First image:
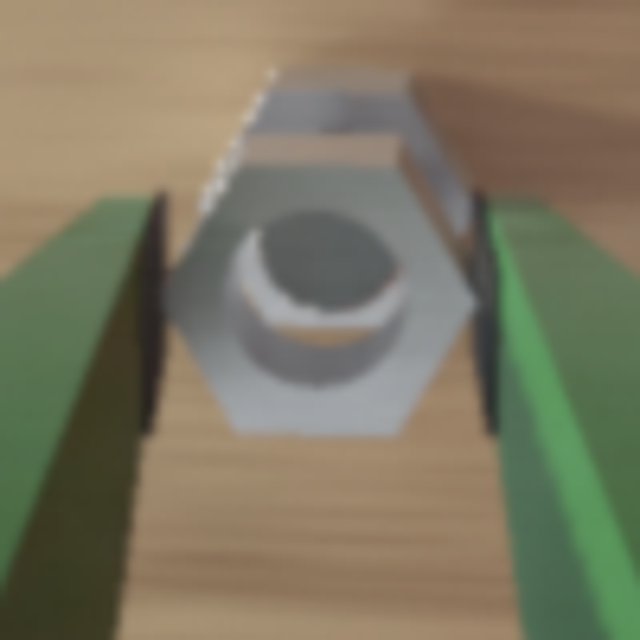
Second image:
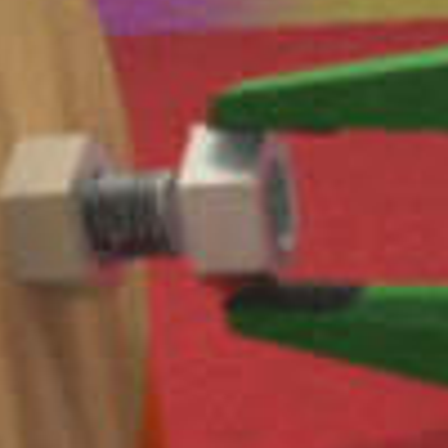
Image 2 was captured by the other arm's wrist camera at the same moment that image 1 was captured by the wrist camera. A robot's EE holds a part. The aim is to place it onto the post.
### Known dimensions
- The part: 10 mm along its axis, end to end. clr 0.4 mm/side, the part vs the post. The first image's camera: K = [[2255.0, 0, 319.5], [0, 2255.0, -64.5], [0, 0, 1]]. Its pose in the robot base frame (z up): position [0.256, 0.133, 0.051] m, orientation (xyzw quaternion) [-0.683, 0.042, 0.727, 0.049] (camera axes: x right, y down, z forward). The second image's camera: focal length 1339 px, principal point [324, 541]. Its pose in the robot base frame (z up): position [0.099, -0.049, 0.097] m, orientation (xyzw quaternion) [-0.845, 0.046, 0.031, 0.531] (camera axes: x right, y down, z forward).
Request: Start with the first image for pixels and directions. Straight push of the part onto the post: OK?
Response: Yes. It's lined up and straight, so push it straight on.
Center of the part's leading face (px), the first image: [324, 260]
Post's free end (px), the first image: [328, 243]
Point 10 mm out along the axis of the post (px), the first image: [320, 279]
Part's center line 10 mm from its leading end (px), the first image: [316, 299]
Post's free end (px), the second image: [177, 213]
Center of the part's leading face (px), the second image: [204, 212]
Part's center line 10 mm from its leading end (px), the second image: [276, 208]
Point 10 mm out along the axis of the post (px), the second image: [249, 209]
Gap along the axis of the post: 3.8 mm
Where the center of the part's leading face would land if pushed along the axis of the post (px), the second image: [176, 214]
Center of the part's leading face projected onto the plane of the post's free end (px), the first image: [327, 247]
